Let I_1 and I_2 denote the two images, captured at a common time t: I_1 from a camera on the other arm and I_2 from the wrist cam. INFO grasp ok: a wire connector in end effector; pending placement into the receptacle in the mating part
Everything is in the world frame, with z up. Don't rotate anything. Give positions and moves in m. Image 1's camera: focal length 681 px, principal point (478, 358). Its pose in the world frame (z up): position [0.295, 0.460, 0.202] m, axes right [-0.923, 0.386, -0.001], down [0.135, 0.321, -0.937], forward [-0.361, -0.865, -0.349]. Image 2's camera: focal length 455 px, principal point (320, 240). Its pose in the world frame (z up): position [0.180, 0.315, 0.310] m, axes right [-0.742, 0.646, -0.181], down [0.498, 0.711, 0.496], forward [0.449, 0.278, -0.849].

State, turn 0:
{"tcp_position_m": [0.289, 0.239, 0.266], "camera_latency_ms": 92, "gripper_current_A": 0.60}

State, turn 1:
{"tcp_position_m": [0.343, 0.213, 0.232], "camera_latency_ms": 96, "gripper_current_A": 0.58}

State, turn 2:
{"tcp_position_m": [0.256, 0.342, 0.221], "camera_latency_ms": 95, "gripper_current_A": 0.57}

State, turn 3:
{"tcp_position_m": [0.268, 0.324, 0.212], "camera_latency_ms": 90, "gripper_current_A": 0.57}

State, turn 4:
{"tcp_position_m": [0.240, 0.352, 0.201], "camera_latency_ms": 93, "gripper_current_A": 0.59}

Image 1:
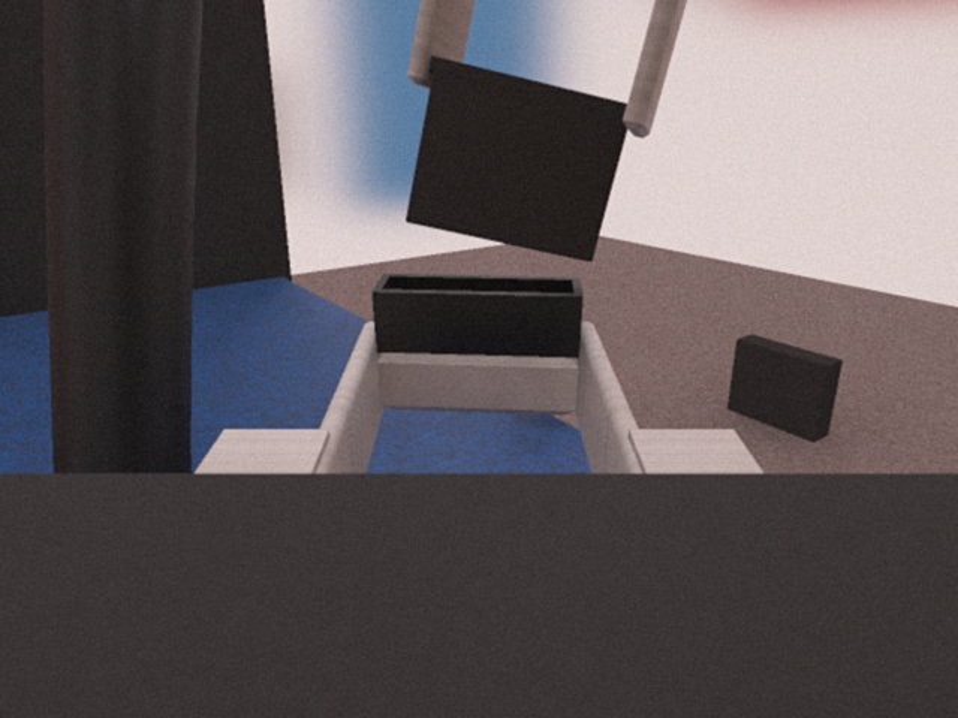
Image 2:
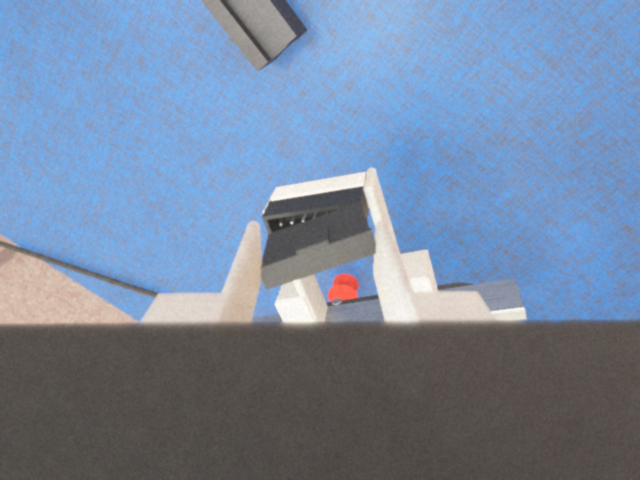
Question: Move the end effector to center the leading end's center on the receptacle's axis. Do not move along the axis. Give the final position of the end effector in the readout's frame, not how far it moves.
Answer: [0.244, 0.352, 0.201]
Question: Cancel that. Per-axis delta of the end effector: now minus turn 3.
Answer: [-0.028, 0.028, -0.011]
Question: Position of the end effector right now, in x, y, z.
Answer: [0.240, 0.352, 0.201]
